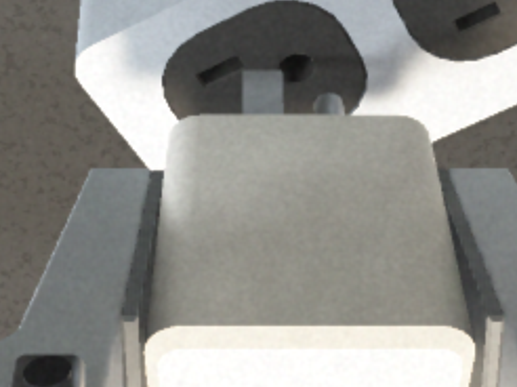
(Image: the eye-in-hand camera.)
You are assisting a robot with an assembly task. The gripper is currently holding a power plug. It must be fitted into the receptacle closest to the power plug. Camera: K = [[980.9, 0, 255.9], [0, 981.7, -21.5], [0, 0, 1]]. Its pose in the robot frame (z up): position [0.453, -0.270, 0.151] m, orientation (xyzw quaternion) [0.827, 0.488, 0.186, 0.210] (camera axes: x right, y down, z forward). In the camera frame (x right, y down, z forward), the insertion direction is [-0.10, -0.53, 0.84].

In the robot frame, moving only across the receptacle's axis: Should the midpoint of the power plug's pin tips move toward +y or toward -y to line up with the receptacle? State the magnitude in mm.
-y, 3.3 mm
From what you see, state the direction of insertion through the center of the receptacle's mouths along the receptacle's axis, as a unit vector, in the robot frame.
[0.00, 0.00, -1.00]
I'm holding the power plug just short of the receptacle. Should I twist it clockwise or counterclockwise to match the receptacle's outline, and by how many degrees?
Counterclockwise, 27 degrees.
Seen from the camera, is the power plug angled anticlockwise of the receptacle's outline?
No
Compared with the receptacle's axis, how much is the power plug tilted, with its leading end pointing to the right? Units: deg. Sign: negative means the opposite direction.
6
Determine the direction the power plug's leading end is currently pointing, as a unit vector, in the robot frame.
[0.03, 0.10, -0.99]
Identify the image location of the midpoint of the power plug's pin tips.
(293, 102)
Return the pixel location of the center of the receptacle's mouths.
(265, 84)
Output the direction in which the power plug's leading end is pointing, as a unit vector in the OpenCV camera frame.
[0.00, -0.55, 0.83]
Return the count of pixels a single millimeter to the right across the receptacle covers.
5.9
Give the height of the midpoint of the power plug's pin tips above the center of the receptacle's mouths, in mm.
4.0 mm
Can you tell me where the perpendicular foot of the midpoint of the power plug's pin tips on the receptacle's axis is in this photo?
(268, 99)
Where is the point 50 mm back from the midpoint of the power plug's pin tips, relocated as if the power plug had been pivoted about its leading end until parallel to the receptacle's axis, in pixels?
(347, 359)
